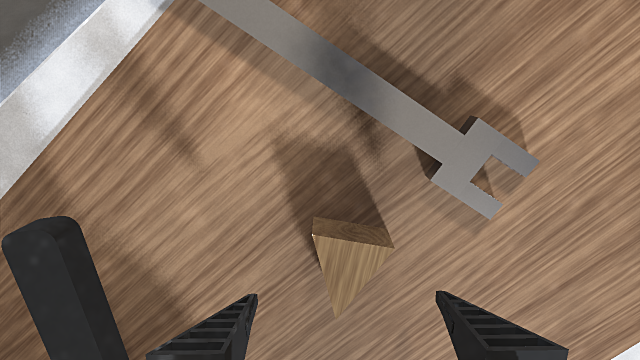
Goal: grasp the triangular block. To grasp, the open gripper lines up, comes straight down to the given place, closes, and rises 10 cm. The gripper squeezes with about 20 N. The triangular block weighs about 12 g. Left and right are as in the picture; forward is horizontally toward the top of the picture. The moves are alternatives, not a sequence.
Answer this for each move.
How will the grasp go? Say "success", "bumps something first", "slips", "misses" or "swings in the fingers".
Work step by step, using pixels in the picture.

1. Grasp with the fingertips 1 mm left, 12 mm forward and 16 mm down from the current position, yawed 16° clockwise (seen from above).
Open fingertips: (262, 239) and (422, 278)
Their height above the table: 14 mm
Way in: clear.
The fingers overlap it by 8 mm from their tips.
Width at the pads: 29 mm
Once gripped, the pads press on it about 25° from head-on.
Weight: about 12 g
Center of mass: (346, 257), 1 mm horizontally from the middle of where it's gripped
The pads can hold that.
Answer: success

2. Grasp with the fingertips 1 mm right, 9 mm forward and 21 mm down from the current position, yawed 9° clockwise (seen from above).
Open fingertips: (265, 248) and (424, 268)
Their height above the table: 9 mm
Way in: clear.
The fingers overlap it by 14 mm from their tips.
Width at the pads: 28 mm
Once gripped, the pads press on it about 25° from head-on.
Weight: about 12 g
Center of mass: (346, 257), 2 mm horizontally from the middle of where it's gripped
The pads can hold that.
Answer: success

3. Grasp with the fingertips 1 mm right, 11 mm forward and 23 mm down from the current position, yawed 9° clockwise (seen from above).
Open fingertips: (266, 242) and (424, 262)
Their height above the table: 7 mm
Way in: clear.
The fingers overlap it by 16 mm from their tips.
Width at the pads: 30 mm
Once gripped, the pads press on it about 25° from head-on.
Weight: about 12 g
Center of mass: (346, 257), 0 mm horizontally from the middle of where it's gripped
The pads can hold that.
Answer: success

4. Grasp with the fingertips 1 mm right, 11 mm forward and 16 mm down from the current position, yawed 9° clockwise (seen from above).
Open fingertips: (265, 249) and (428, 270)
Their height above the table: 14 mm
Way in: clear.
The fingers overlap it by 9 mm from their tips.
Width at the pads: 29 mm
Once gripped, the pads press on it about 25° from head-on.
Weight: about 12 g
Center of mass: (346, 257), 0 mm horizontally from the middle of where it's gripped
The pads can hold that.
Answer: success

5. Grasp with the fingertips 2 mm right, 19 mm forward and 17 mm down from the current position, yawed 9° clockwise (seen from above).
Open fingertips: (266, 234) and (432, 254)
Their height above the table: 13 mm
Way in: clear.
The fingers overlap it by 9 mm from their tips.
Width at the pads: 37 mm
Once gripped, the pads press on it about 25° from head-on.
Weight: about 12 g
Center of mass: (346, 257), 9 mm horizontally from the middle of where it's gripped
The pads can hold that.
Answer: success
